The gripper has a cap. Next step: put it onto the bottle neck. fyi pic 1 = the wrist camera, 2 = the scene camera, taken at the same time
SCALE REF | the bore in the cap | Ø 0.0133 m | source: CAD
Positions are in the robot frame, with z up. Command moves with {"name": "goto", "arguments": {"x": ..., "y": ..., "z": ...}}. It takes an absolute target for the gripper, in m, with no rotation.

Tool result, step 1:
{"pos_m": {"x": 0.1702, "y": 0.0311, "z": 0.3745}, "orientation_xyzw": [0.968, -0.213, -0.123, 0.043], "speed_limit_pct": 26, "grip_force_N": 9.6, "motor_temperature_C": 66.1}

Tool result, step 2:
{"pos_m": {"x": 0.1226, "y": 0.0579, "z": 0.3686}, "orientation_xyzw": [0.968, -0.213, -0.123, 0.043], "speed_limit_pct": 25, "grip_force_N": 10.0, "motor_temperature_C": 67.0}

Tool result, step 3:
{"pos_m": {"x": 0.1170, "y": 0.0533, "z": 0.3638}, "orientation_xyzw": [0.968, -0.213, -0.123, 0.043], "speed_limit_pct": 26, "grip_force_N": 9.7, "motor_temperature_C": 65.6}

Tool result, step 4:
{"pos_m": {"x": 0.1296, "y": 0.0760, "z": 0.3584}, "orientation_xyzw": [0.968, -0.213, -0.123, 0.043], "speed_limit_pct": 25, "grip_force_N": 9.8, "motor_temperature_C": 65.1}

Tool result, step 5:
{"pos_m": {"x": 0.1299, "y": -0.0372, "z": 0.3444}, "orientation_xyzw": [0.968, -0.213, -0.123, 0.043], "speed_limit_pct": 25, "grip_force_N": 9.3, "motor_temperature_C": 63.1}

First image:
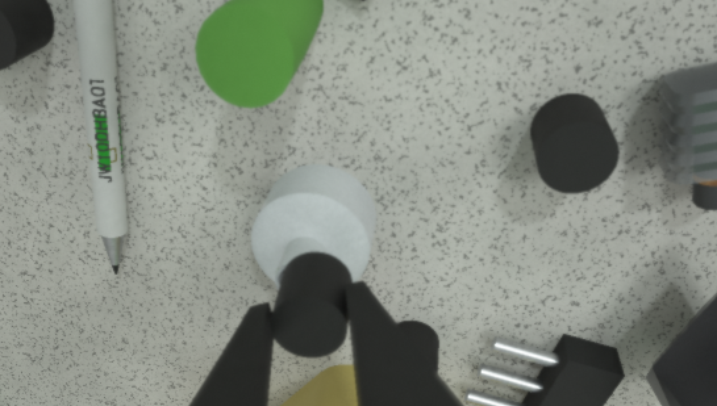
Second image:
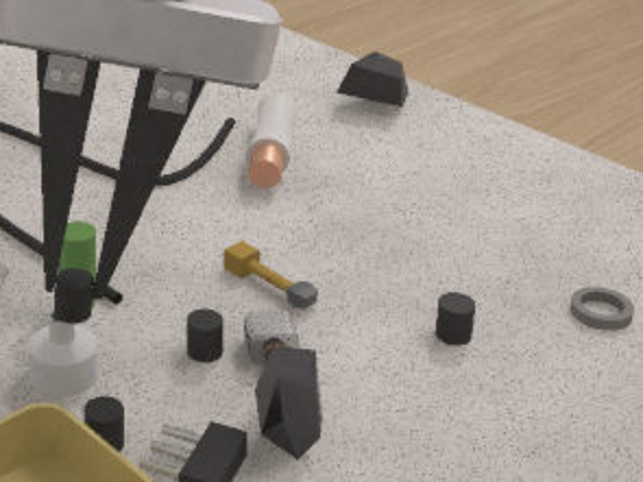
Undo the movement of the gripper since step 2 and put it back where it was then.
{"name": "goto", "arguments": {"x": 0.1226, "y": 0.0579, "z": 0.3686}}
